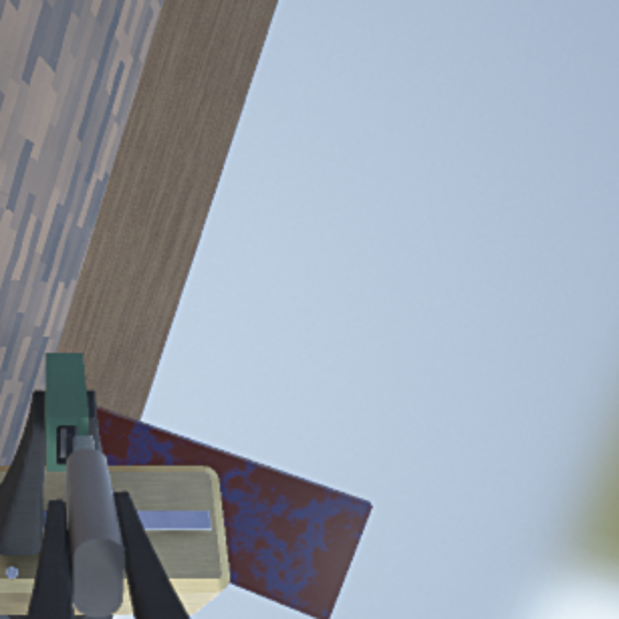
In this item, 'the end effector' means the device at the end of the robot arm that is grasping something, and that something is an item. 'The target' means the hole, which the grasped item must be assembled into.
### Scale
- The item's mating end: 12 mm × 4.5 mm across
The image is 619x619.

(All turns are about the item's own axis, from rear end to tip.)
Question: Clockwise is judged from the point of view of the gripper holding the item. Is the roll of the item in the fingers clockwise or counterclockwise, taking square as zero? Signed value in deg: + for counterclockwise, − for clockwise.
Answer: -7
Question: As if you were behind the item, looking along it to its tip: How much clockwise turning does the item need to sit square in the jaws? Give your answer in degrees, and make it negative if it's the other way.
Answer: -7
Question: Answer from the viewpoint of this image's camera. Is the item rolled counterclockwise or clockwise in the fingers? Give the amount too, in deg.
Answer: clockwise, 7 degrees
